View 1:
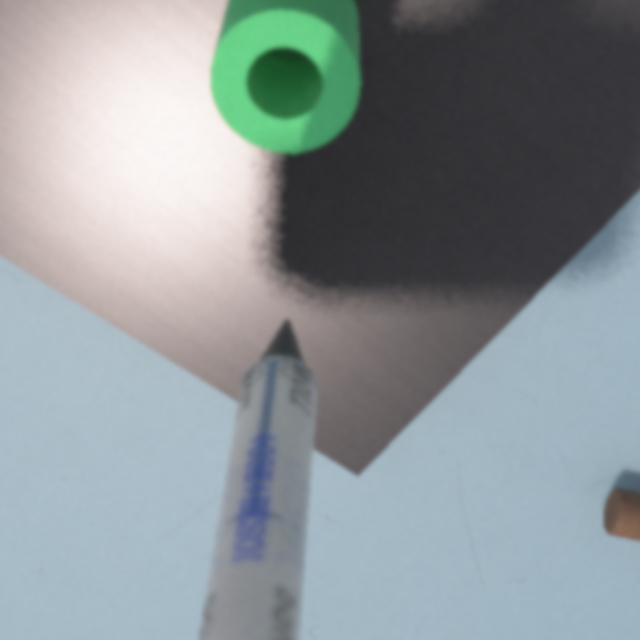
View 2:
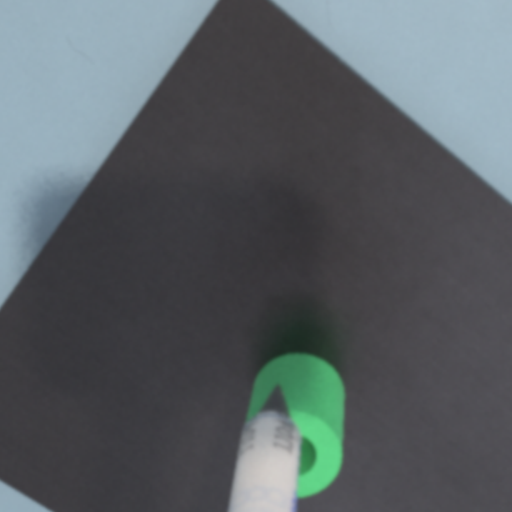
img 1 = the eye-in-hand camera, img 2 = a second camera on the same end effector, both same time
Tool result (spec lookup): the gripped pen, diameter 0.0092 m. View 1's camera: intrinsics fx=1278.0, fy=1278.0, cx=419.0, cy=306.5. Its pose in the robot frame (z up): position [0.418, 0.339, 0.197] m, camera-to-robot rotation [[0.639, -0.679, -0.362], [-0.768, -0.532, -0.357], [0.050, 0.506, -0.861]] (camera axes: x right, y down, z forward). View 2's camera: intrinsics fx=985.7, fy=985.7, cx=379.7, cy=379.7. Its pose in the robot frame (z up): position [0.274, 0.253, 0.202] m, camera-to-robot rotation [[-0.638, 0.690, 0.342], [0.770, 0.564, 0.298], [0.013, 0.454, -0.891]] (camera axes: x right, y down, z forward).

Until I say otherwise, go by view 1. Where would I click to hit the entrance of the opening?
(284, 83)

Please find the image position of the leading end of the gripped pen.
(287, 322)

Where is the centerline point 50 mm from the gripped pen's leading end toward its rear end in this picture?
(257, 569)

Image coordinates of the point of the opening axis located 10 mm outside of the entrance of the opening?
(281, 111)

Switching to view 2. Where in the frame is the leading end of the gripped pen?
(277, 386)

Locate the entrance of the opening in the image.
(291, 455)

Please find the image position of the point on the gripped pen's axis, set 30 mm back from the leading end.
(265, 486)

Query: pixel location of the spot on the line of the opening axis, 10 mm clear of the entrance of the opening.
(287, 482)

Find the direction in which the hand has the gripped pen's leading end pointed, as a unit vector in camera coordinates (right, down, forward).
[-0.03, -0.48, 0.88]

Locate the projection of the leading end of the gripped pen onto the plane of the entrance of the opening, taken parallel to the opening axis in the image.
(286, 338)

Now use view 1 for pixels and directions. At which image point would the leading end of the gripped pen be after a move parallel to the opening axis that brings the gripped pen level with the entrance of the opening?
(292, 252)

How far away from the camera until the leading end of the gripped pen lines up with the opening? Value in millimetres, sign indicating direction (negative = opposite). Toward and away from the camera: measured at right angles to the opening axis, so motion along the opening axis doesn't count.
-25.8

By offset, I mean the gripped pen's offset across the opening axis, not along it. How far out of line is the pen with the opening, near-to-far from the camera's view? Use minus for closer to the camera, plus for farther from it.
+25.8 mm

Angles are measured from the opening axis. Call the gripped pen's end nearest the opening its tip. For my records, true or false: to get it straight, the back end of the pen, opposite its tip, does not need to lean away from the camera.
False

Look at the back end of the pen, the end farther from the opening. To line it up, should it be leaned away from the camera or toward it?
Away

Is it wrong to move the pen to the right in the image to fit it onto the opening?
Yes

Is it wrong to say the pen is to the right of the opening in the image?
No

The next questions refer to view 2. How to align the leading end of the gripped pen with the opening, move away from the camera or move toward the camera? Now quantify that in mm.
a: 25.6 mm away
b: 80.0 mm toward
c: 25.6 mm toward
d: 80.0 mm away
a

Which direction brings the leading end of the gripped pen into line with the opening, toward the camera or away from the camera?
Away
